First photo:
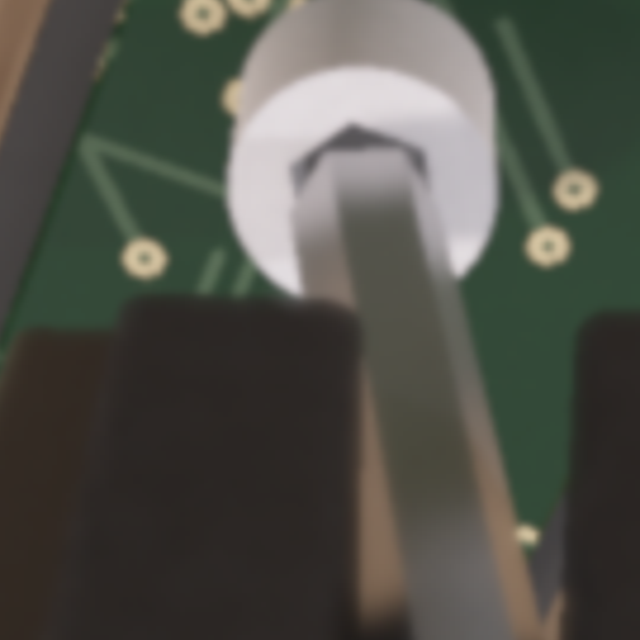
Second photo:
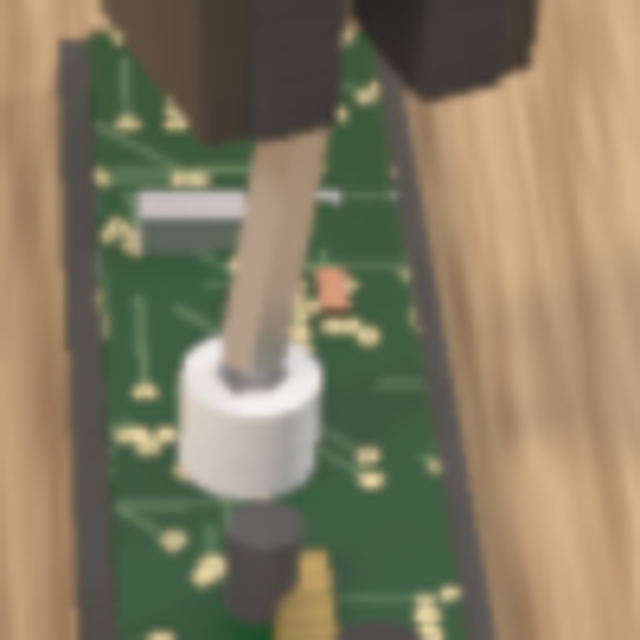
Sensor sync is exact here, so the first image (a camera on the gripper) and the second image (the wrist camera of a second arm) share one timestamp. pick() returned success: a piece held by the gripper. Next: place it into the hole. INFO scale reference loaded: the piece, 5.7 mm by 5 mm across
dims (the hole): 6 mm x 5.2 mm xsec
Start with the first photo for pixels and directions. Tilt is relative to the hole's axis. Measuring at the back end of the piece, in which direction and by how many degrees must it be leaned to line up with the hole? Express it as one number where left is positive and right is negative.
+6°
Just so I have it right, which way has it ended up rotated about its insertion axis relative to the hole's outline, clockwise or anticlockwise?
Anticlockwise
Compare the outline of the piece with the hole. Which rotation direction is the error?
Counterclockwise
